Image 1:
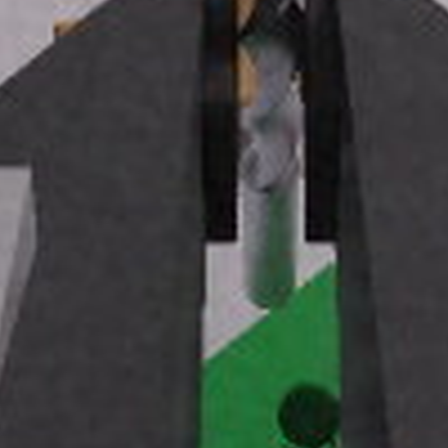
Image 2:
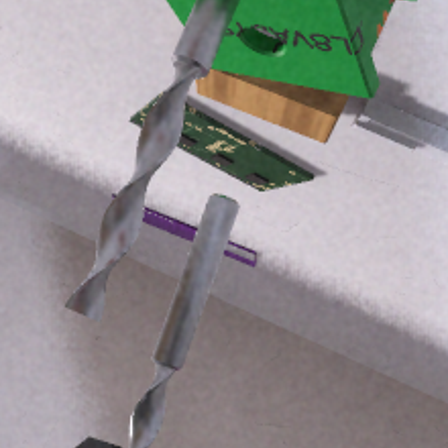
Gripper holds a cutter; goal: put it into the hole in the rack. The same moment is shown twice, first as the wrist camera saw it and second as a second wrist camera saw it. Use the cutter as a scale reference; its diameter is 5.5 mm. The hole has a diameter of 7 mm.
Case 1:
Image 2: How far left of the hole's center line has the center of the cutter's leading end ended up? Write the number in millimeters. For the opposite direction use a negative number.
-4.7
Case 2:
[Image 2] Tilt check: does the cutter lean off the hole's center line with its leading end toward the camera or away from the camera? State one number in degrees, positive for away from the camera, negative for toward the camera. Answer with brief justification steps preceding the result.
If it were straight, the cutter would be seen about 77° from end-on
It's seen about 78° from end-on
Its back end leans 78 - 77 = 1° away from the camera, so its leading end points toward the camera
Answer: -1
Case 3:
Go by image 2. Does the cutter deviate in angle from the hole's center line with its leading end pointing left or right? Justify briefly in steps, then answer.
Leading end at (225, 198)
30 mm back along its center line: (165, 368)
If it were straight, that would be at (152, 363)
The difference has a component of 13.2 px right
At about 5.88 px/mm, that's 13.2 / 5.88 = 2.2 mm
Its back end leans asin(2.2 / 30) = 4° that way, so its leading end points left
Answer: left
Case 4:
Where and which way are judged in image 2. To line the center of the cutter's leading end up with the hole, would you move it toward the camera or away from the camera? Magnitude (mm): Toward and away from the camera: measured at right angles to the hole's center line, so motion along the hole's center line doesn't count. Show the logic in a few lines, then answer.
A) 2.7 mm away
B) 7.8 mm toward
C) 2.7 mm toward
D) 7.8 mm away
Image 2: leading end at (225, 198), hole at (261, 42)
Image 1: leading end at (270, 286), hole at (308, 417)
Let g be the gap along the axis, d the offset away from image 2's camera, and s the offset to the right in image 2
s ≈ 4.7 mm
In image 2 it looks 23.3 mm out along the axis: 0.91 g + 0.4 d - 0.01 s = 23.3
In image 1 it looks 10.9 mm out along the axis: 0.3 g + 0.83 d - 0.47 s = 10.9
Solving: g = 22.2 mm, d = 7.8 mm
Answer: B
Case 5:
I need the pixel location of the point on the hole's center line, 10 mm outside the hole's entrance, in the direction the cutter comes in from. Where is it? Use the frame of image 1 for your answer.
(317, 389)
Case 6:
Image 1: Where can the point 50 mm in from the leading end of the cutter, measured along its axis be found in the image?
(270, 50)
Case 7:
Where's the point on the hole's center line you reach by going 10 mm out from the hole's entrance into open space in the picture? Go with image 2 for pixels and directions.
(235, 103)
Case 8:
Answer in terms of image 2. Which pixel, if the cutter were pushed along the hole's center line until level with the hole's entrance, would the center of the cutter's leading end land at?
(280, 73)
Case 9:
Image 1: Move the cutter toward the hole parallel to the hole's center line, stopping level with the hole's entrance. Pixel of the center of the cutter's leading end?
(255, 357)
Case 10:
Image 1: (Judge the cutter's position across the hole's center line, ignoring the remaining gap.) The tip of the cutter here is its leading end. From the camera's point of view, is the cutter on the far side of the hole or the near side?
The far side
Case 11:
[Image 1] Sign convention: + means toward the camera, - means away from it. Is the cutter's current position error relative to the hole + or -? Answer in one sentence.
The error is -.
